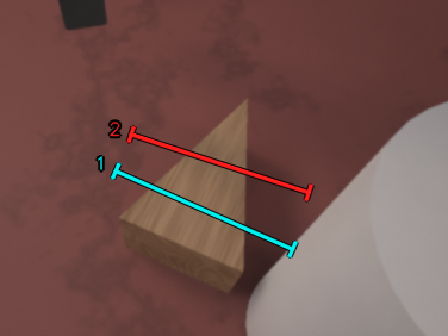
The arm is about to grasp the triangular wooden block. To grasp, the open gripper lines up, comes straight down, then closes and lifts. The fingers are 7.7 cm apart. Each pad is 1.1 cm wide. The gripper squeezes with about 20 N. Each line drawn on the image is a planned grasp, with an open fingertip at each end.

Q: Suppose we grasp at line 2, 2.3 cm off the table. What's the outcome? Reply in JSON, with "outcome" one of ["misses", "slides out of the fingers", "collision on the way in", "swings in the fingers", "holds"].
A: {"outcome": "holds"}
